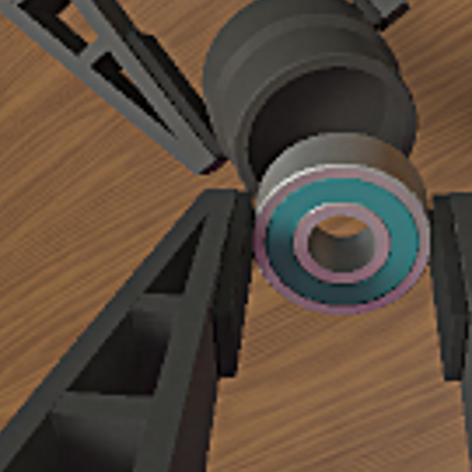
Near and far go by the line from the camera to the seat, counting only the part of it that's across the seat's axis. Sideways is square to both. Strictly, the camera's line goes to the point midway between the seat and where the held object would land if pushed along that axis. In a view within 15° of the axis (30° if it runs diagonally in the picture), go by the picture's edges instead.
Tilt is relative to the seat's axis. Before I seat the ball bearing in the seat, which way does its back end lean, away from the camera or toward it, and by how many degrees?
Toward the camera, by 11 degrees.

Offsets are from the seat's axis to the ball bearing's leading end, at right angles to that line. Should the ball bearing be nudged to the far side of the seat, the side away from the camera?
No

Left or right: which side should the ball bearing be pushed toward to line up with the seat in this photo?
right

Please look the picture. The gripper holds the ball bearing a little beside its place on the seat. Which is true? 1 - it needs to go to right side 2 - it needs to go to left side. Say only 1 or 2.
1

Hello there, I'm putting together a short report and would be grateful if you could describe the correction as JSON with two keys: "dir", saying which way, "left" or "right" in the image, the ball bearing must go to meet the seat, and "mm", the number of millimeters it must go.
{"dir": "right", "mm": 3}

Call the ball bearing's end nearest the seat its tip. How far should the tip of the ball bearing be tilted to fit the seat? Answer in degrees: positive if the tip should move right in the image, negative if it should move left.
-14°

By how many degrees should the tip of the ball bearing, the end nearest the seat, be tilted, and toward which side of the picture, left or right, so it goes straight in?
14° to the left

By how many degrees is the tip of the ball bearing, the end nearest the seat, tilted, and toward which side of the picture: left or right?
14° to the right
